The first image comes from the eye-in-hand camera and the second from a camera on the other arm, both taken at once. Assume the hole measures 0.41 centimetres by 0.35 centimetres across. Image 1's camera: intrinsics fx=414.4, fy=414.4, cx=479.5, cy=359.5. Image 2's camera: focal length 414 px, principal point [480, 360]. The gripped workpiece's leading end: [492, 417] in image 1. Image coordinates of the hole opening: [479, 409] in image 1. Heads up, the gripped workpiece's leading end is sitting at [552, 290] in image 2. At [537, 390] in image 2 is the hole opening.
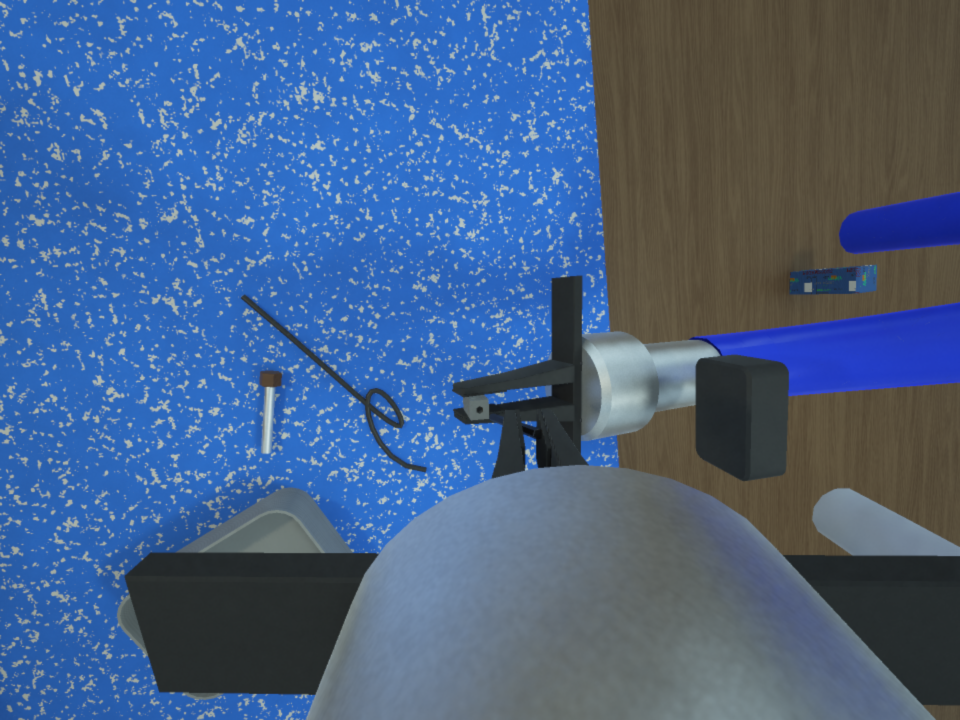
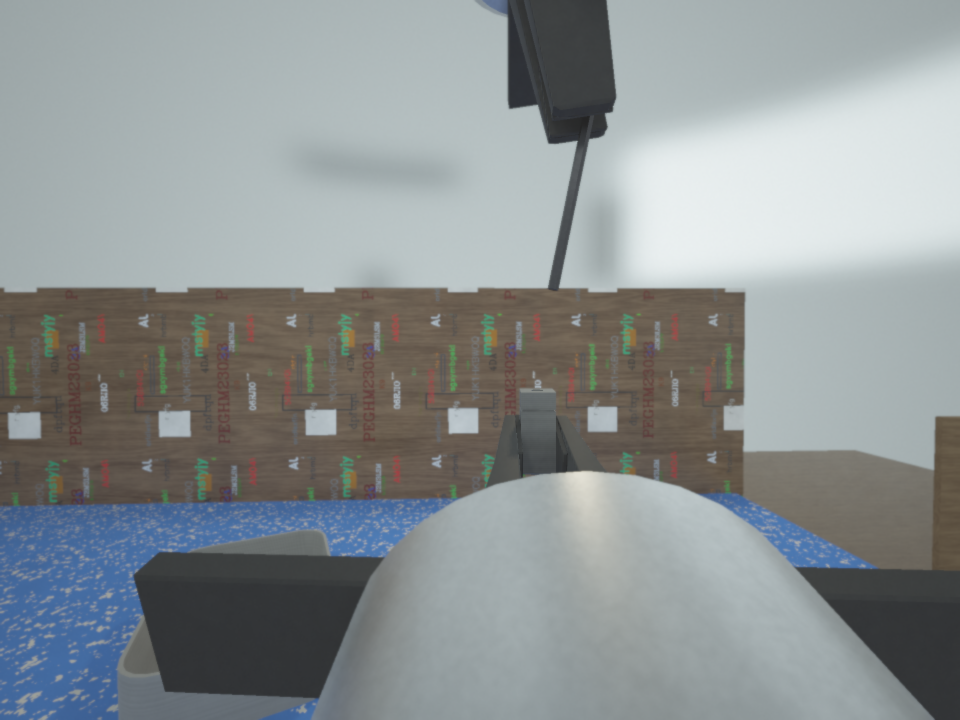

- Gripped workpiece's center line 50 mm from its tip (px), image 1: [525, 429]
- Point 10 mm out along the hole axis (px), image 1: [483, 415]
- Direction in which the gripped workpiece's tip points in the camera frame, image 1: [-0.18, 0.06, 0.98]
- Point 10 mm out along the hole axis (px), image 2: [537, 356]
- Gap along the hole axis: 29.5 mm
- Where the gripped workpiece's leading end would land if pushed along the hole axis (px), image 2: [552, 390]
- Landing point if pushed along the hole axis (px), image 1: [479, 401]
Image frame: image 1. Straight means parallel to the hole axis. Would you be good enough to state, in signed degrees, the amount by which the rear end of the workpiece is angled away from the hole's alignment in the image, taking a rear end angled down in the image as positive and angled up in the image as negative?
-11°
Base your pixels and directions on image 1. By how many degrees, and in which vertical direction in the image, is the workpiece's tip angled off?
11° down
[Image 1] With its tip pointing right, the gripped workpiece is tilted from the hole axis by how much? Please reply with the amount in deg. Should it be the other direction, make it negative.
1
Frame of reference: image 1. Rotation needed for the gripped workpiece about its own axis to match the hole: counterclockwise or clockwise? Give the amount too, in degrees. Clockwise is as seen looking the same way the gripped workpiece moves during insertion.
Can't tell exactly from this view: probably between 8° counterclockwise and 45° counterclockwise. I'd look again from closer, or from another side.
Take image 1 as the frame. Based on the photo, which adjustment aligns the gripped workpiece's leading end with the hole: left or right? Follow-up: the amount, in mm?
Right, 0.3 mm
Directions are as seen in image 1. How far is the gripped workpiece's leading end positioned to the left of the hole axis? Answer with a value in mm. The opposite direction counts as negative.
0.3
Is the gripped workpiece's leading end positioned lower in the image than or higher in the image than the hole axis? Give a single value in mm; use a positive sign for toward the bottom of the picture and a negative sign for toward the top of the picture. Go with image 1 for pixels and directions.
-4.5
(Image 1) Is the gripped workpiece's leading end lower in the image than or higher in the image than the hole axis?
Higher
